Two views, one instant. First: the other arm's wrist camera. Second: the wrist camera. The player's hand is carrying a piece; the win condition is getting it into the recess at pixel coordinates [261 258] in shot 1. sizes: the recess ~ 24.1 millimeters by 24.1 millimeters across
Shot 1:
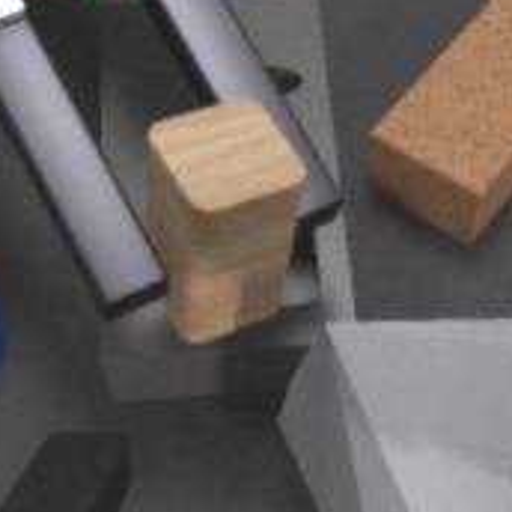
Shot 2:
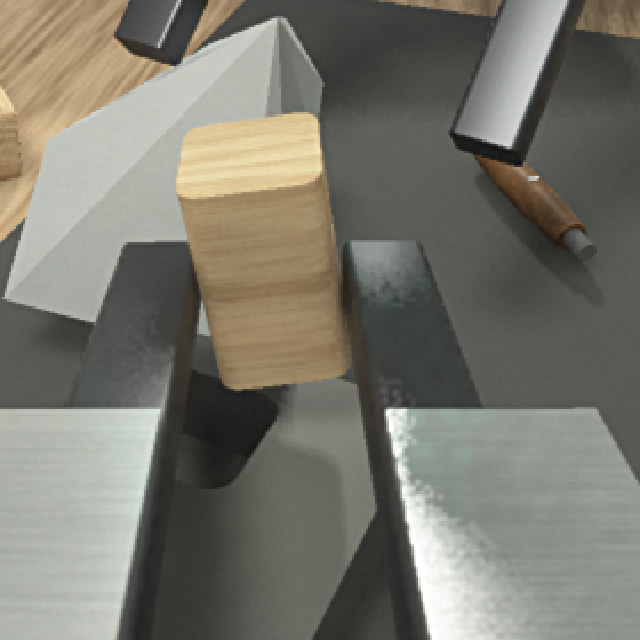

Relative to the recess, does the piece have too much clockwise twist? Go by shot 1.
No.

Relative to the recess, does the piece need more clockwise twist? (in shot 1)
Yes.

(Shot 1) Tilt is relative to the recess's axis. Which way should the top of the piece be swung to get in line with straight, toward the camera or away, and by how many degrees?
Toward the camera, 5°

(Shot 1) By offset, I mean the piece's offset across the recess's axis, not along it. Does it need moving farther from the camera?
Yes.

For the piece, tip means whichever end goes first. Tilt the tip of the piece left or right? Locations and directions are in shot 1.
Right

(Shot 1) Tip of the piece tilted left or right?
Left

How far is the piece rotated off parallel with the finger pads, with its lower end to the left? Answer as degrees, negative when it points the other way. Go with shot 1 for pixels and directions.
8
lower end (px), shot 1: (211, 288)
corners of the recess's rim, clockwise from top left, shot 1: (202, 215), (313, 208), (322, 302), (206, 310)
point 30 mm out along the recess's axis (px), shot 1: (254, 168)
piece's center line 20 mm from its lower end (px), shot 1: (219, 221)
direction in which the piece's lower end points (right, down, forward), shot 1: [-0.14, 0.55, 0.82]
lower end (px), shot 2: (284, 341)
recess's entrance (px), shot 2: (193, 423)
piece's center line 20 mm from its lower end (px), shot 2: (266, 246)
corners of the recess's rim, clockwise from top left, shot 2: (166, 360), (287, 402), (224, 497), (93, 446)
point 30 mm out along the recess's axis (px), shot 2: (191, 279)
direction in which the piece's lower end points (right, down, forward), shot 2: [0.16, 0.84, 0.53]
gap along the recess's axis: 1.14 cm
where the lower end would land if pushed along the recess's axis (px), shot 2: (282, 391)
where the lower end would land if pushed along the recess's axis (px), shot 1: (216, 318)

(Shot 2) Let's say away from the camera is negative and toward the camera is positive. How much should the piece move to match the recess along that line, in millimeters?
+8.3 mm
